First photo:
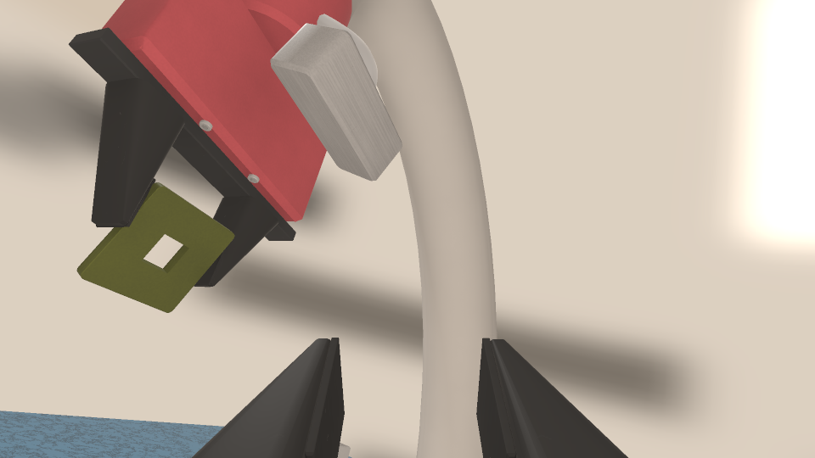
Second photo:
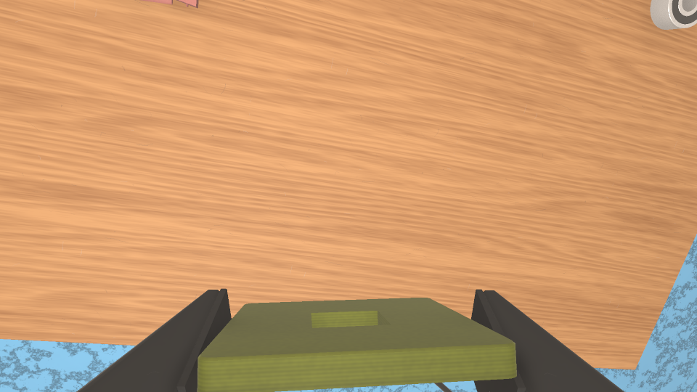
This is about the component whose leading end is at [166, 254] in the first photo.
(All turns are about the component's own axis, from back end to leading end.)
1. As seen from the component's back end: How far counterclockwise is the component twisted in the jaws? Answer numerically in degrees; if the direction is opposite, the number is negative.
-6
